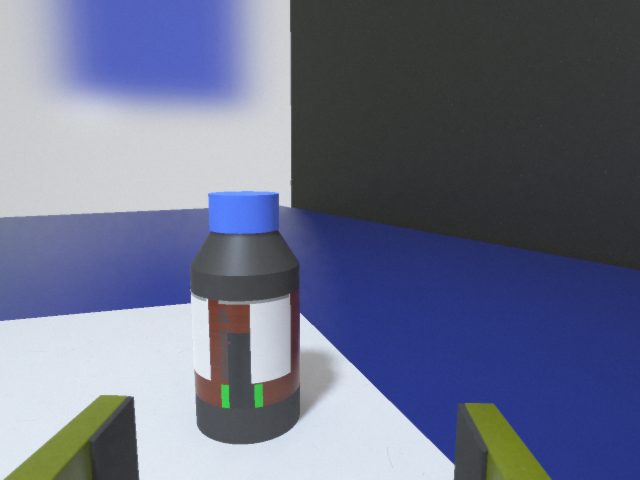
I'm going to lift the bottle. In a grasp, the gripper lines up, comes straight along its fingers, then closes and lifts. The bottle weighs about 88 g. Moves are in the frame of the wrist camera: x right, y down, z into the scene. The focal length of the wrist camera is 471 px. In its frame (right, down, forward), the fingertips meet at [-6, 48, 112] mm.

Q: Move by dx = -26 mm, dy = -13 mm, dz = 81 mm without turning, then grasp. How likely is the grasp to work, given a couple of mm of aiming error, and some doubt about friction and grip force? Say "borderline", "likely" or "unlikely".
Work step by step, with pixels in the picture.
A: Open fingertips: [150, 323] and [334, 326]
Their height above the table: 42 mm
Way in: clear.
The fingers overlap it by 18 mm from their tips.
Width at the pads: 42 mm
Once gripped, the pads press on it about 10° from head-on.
Weight: about 88 g
Center of mass: [246, 322]
The pads can hold that.
Answer: likely

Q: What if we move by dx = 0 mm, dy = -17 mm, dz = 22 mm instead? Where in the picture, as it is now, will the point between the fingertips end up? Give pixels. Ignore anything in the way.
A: [298, 351]

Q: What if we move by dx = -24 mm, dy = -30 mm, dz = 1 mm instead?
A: [195, 315]

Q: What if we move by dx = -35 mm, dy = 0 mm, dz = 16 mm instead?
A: [168, 417]

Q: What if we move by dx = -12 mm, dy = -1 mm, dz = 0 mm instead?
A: [245, 437]

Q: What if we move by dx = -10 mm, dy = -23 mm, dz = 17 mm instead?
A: [260, 331]

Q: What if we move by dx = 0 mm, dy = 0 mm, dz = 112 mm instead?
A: [307, 341]

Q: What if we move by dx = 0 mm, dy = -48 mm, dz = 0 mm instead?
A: [294, 243]
